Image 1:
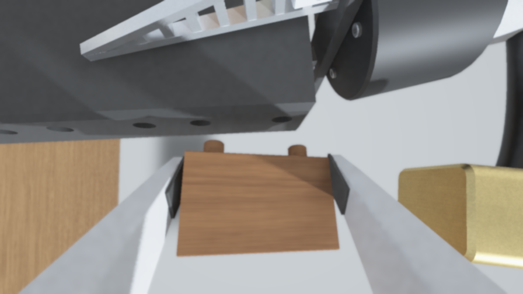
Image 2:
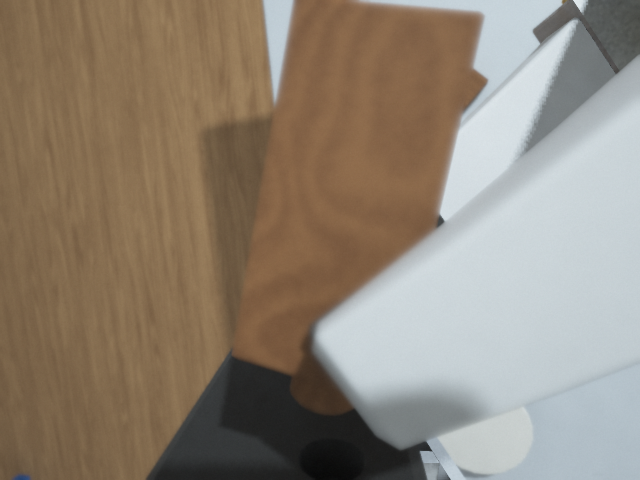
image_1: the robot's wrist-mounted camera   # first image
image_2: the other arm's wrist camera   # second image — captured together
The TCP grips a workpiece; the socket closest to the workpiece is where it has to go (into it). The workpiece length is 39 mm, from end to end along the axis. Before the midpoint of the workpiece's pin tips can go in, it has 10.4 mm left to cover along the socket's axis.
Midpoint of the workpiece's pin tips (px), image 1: (257, 144)
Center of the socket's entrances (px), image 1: (241, 121)
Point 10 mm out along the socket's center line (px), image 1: (242, 145)
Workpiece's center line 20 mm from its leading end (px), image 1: (257, 196)
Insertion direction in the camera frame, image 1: [-0.05, -0.98, 0.17]
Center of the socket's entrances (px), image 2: (335, 394)
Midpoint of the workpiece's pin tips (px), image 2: (349, 350)
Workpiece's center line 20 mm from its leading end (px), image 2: (377, 220)
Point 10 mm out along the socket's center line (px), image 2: (337, 337)
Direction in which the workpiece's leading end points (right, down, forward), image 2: [-0.19, 0.97, 0.13]
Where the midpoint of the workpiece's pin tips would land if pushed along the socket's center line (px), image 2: (346, 414)
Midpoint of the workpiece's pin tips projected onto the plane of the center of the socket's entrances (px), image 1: (255, 119)
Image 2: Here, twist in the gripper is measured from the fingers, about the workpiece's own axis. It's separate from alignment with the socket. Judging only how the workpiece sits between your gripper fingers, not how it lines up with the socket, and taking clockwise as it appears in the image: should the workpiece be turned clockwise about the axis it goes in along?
No
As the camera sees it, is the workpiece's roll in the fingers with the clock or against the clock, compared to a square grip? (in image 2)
with the clock
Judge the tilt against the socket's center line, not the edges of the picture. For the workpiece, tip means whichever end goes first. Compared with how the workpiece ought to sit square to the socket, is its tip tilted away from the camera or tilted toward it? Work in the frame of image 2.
Toward it
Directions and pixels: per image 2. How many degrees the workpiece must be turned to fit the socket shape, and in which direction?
12° counterclockwise
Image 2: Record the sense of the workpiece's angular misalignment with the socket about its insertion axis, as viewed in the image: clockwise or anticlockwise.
clockwise
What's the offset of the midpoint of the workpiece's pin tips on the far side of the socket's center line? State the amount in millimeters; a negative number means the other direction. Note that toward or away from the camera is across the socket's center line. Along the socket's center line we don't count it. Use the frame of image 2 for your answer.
-6
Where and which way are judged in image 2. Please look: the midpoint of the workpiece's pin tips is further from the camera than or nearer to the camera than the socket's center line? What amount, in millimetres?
Nearer, 6 mm
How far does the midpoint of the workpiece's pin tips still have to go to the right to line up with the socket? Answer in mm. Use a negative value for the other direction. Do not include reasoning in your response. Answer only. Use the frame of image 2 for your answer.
-2
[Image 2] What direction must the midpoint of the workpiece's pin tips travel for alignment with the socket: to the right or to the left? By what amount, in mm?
Left, 2 mm
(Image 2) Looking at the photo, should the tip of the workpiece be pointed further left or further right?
It should be pointed further right.
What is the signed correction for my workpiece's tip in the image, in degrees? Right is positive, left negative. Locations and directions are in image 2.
9°
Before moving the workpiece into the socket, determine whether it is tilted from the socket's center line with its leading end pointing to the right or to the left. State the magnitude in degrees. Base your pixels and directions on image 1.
Right, 2°
